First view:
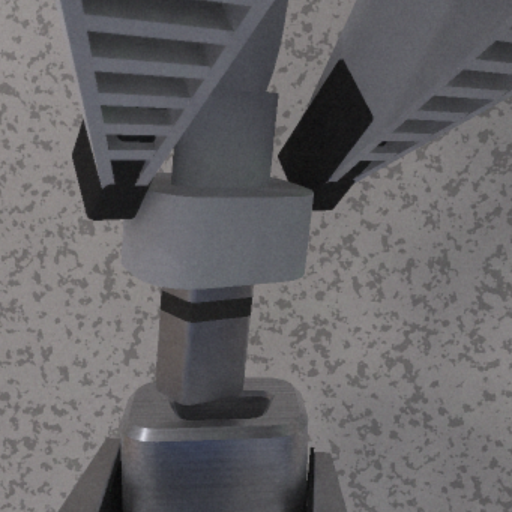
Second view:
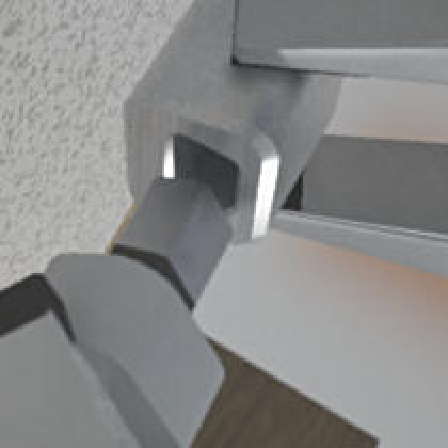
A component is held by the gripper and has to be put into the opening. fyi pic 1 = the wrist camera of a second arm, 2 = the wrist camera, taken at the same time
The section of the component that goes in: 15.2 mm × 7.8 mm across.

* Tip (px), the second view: (198, 208)
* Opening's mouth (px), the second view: (201, 179)
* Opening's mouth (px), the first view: (221, 404)
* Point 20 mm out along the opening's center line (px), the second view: (136, 284)
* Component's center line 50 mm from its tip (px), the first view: (230, 92)
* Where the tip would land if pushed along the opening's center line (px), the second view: (207, 193)

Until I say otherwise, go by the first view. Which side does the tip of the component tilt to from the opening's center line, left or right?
Left

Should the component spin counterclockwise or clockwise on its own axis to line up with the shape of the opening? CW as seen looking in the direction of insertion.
Clockwise
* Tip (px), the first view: (203, 391)

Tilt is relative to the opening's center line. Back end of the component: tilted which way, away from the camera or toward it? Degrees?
Toward the camera, 3°
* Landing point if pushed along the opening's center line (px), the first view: (204, 407)
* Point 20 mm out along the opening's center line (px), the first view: (220, 292)
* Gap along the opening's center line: 3.0 mm
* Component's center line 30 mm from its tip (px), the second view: (109, 365)
